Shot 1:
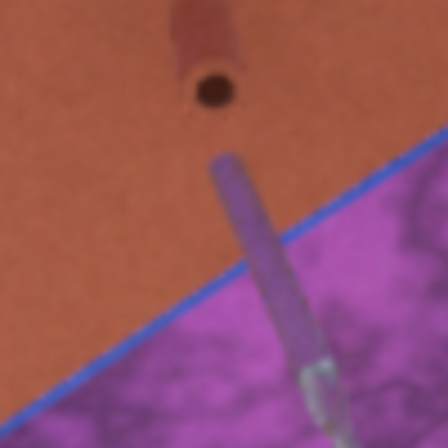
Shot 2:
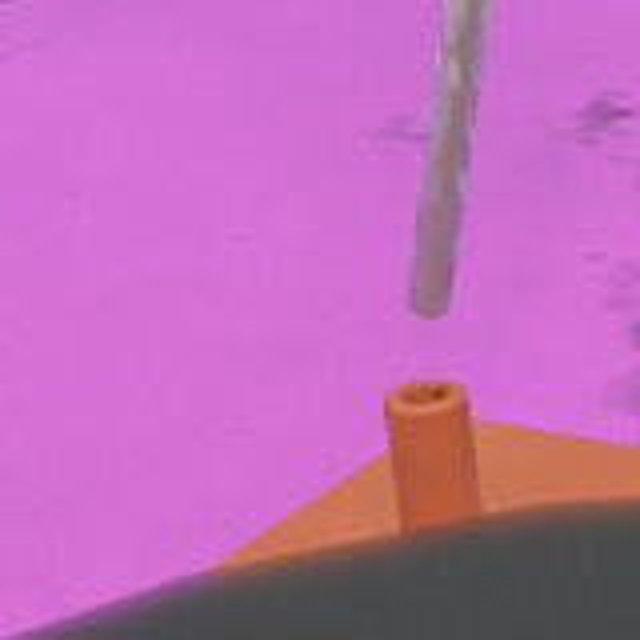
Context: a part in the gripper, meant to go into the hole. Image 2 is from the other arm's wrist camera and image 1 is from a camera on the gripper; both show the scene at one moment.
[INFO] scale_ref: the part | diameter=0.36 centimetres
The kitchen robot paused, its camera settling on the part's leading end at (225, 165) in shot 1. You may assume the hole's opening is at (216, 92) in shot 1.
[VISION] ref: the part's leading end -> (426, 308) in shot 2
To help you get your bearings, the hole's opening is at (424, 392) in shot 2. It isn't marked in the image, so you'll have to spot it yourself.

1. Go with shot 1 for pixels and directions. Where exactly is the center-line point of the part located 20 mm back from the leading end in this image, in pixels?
(288, 308)

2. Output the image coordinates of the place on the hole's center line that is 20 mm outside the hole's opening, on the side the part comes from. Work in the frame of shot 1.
(236, 190)

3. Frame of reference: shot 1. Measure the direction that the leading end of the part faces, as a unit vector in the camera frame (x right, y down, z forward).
[-0.27, -0.76, 0.59]

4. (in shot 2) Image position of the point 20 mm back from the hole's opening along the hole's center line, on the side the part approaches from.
(394, 163)

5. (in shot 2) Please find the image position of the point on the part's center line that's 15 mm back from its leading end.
(449, 138)

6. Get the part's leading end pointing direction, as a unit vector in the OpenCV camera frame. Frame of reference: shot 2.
[-0.07, 0.89, 0.45]

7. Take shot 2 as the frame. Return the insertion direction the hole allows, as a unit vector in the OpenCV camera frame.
[0.15, 0.94, 0.31]

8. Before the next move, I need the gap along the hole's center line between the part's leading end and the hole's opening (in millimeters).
8.6

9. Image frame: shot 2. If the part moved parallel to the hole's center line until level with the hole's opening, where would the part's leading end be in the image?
(439, 407)

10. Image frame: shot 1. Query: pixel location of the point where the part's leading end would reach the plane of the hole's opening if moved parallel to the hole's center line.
(217, 125)

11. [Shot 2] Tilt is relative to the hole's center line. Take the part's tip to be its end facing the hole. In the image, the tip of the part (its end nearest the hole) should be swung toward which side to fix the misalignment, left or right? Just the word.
right

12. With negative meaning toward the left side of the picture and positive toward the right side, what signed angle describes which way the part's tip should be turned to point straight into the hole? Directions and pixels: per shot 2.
+13°

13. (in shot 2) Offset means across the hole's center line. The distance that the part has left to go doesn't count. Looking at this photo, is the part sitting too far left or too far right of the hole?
It's sitting too far right.

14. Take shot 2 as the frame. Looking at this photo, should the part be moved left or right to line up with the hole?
It should be moved left.

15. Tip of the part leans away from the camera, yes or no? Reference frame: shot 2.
Yes

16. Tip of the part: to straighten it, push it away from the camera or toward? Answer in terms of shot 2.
Toward

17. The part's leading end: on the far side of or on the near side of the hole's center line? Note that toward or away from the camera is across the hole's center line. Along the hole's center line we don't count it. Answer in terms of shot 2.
Near side

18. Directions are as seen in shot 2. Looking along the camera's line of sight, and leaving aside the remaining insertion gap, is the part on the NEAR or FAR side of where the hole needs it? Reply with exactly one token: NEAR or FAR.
NEAR
